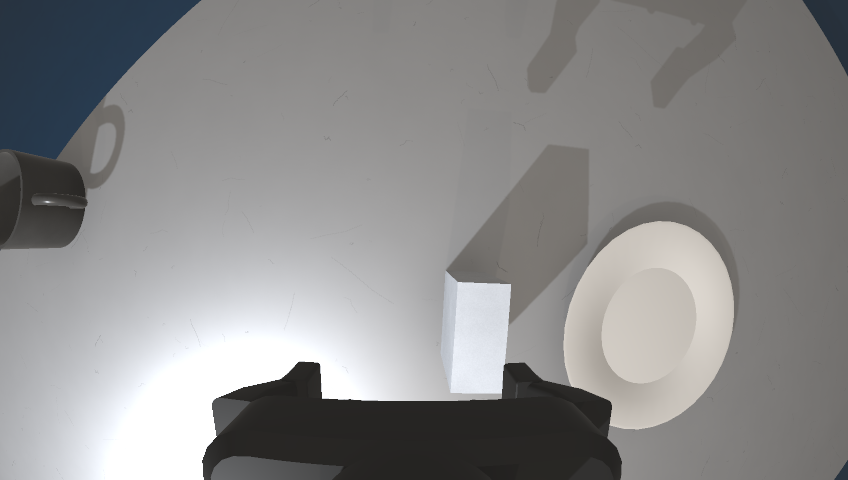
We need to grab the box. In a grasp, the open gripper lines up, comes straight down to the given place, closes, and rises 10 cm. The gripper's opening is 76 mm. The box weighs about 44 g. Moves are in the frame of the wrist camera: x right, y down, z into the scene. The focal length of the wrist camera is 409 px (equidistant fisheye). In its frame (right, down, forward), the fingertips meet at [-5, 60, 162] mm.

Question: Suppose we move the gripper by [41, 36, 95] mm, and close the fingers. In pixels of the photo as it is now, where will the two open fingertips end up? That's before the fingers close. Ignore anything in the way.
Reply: [420, 387] and [533, 383]

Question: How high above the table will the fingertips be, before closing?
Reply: 58 mm

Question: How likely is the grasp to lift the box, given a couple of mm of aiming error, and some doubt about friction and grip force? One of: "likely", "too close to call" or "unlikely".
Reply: too close to call

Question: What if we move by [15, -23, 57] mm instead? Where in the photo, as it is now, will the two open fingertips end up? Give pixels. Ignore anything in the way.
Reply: [371, 308] and [510, 307]

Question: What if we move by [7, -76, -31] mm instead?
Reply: [312, 191] and [542, 194]

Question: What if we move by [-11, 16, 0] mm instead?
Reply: [299, 415] and [474, 418]

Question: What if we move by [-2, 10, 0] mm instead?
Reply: [318, 404] and [496, 406]

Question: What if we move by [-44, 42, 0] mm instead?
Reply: [239, 456] and [399, 469]

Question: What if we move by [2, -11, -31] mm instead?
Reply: [304, 384] and [526, 385]

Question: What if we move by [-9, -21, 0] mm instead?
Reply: [298, 333] and [483, 335]

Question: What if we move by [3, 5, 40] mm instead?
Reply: [346, 366] and [493, 367]
